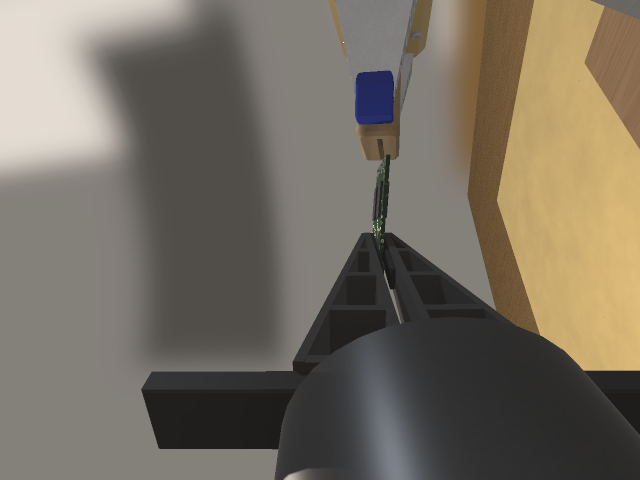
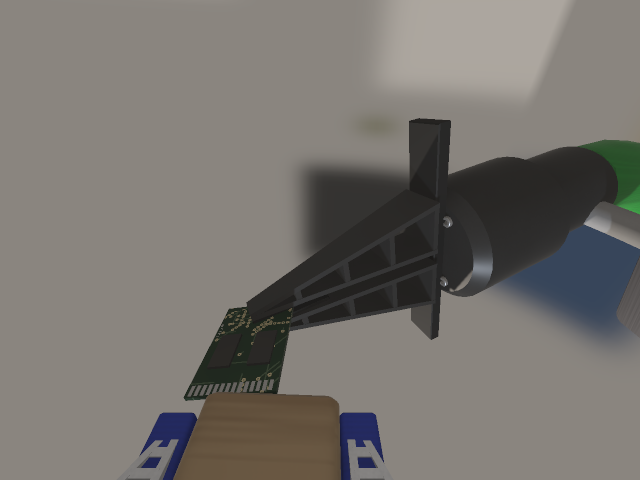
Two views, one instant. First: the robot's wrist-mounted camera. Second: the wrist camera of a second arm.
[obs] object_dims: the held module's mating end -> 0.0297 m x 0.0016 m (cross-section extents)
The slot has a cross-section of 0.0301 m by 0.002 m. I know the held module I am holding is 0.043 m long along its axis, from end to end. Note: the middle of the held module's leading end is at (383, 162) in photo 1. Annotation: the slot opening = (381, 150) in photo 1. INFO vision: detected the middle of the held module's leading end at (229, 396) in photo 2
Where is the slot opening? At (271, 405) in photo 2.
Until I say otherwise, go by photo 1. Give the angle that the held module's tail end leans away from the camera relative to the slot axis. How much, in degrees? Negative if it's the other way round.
0
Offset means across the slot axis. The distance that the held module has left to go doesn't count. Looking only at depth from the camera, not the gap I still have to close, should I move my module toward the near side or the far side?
Toward the near side.
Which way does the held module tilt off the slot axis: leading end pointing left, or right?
right
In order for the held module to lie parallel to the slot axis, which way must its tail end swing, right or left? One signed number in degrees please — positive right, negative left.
3
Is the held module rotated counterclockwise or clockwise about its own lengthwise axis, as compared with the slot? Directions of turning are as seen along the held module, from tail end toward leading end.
clockwise
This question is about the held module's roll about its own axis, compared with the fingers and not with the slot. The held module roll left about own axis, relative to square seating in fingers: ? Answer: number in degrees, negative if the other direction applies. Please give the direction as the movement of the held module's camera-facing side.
0
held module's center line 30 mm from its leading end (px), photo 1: (378, 231)
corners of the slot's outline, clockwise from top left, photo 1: (376, 139), (382, 138), (384, 159), (380, 159)
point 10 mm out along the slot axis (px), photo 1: (380, 174)
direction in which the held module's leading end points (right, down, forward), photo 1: [0.08, -1.00, 0.01]
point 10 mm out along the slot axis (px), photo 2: (277, 375)
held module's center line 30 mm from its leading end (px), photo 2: (254, 326)
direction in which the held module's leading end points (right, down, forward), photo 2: [-0.04, 0.43, -0.90]
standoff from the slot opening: 2.1 mm
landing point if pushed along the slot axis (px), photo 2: (227, 402)
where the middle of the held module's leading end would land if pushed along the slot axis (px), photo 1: (383, 158)
